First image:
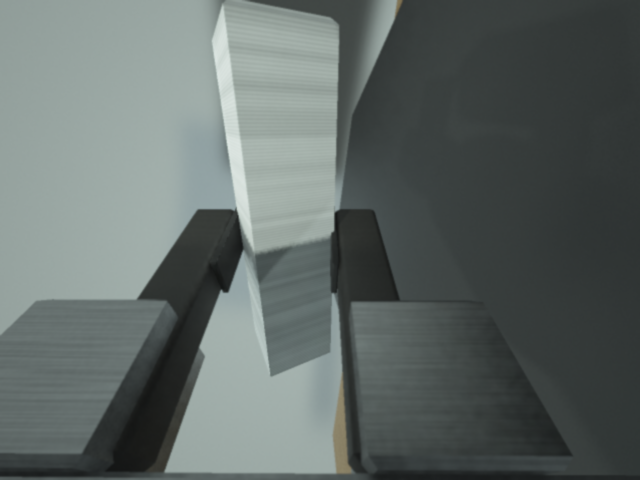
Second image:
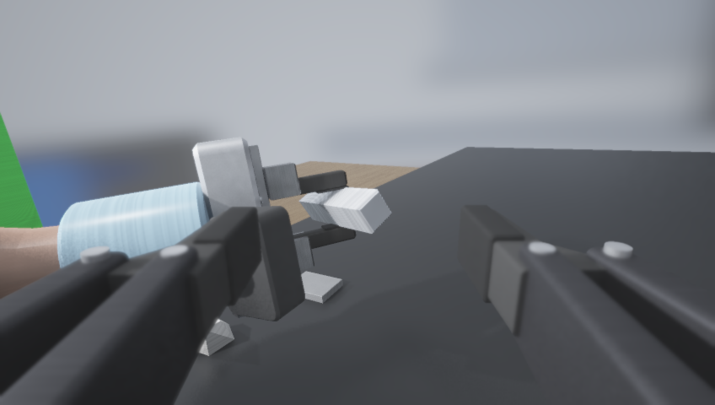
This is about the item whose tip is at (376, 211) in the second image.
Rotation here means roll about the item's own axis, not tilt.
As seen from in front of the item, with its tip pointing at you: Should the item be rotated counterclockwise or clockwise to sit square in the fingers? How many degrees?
26° clockwise
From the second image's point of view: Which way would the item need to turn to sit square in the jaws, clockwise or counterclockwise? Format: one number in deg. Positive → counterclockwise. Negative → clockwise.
-26
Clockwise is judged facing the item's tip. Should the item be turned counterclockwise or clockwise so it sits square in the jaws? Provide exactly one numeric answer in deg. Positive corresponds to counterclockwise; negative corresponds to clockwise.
-26
